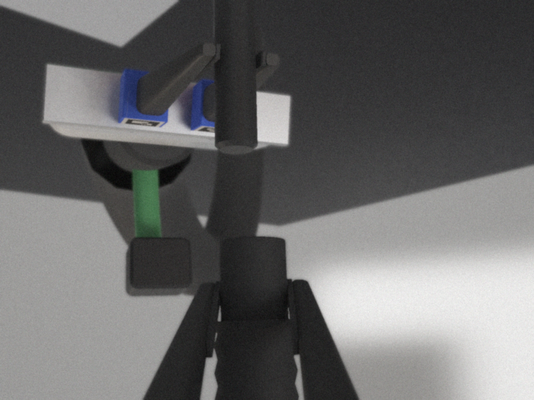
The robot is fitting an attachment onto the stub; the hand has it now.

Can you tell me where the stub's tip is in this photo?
(236, 150)

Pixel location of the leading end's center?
(252, 240)

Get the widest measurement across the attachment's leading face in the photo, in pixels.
66

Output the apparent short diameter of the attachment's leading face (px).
9

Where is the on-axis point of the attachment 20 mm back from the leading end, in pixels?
(254, 320)

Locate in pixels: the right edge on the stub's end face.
(253, 149)

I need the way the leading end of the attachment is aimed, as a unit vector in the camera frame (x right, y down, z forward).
[-0.03, -0.98, 0.22]

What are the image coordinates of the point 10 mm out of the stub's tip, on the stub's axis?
(236, 186)

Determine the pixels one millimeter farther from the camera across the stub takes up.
1.0

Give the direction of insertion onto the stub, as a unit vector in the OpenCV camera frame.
[-0.02, -0.98, 0.18]

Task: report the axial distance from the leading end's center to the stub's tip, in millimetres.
24

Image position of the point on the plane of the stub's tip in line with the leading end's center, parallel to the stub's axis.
(250, 149)

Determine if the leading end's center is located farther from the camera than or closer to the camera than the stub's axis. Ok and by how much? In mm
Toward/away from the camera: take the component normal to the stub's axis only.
1 mm closer

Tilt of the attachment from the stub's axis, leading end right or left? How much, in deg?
0.4° left

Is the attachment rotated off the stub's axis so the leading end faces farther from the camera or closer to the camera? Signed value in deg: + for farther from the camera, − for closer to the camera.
2.3

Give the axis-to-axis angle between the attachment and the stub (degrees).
2.3
